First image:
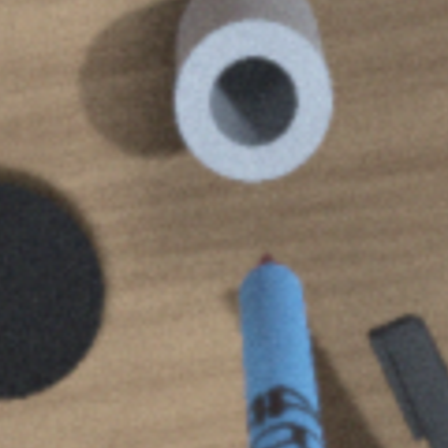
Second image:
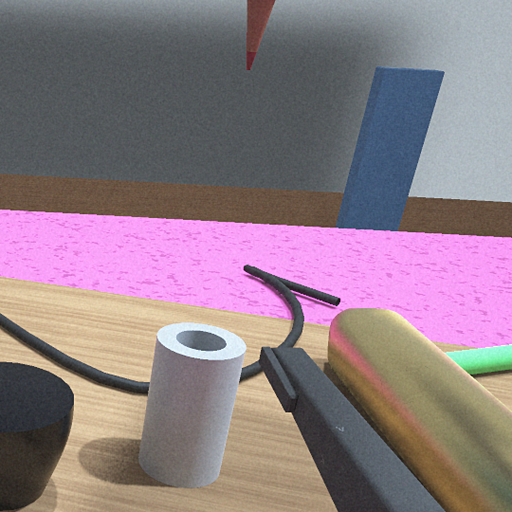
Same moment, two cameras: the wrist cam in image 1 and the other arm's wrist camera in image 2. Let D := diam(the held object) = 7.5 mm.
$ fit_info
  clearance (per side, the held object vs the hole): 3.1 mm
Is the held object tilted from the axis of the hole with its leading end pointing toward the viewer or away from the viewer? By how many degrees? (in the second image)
0 degrees
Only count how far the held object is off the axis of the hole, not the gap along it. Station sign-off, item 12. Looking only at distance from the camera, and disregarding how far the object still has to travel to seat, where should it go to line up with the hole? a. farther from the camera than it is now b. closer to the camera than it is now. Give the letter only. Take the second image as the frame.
a
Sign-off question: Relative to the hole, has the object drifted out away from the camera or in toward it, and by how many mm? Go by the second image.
In toward the camera, 2.3 mm
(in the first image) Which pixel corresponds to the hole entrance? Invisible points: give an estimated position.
(253, 102)
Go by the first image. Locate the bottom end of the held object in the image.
(266, 255)
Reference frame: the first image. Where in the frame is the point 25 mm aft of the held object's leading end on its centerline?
(273, 321)
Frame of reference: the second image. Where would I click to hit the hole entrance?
(201, 340)
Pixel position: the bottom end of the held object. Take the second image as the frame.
(248, 70)
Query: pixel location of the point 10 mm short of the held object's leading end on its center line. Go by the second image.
(257, 21)
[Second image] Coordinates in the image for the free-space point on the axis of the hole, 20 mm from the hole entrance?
(213, 271)
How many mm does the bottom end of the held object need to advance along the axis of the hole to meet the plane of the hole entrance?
69.2 mm
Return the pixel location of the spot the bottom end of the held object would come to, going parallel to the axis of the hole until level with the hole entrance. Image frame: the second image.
(199, 343)
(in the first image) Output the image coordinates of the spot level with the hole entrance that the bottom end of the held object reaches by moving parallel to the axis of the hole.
(253, 117)
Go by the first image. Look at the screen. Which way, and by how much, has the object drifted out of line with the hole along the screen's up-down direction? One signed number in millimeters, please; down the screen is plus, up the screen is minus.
+2.3 mm
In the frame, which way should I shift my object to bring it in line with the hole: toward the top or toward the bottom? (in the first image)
top
